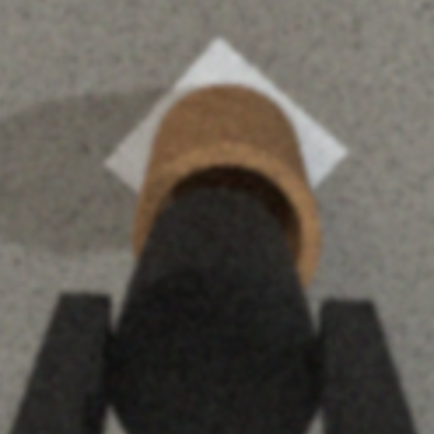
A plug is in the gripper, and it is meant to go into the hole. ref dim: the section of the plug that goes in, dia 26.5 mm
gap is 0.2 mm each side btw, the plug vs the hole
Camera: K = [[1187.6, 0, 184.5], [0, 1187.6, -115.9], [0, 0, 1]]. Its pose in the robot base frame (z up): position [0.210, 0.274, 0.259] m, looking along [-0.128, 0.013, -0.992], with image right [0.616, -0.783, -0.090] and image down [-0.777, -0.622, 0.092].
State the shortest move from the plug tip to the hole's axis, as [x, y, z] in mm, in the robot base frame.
[-0.1, -2.3, 0.0]

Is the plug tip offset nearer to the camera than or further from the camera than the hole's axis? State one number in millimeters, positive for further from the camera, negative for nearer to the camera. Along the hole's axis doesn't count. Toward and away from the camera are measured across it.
-1.5

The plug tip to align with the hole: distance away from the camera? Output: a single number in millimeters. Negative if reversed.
+1.5

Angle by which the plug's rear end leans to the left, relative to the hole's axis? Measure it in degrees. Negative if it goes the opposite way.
0

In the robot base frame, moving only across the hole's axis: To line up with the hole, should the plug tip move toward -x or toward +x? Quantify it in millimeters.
0.1 mm -x

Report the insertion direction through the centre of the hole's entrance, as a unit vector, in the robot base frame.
[-0.09, 0.00, -1.00]

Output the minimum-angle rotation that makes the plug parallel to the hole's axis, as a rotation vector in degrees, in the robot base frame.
[0, 0, 0]

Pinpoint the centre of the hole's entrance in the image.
[226, 239]

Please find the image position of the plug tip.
[216, 260]

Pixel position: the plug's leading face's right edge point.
[289, 262]

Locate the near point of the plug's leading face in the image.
[216, 187]

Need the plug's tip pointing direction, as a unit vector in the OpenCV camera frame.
[0.03, -0.03, 1.00]

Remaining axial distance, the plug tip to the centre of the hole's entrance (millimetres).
15.5 mm

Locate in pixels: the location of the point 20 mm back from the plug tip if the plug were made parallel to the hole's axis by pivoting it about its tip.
[215, 307]

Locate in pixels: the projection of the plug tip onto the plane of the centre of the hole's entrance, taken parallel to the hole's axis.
[216, 230]

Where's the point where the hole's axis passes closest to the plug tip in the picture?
[226, 270]

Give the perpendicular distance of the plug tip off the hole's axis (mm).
2.3
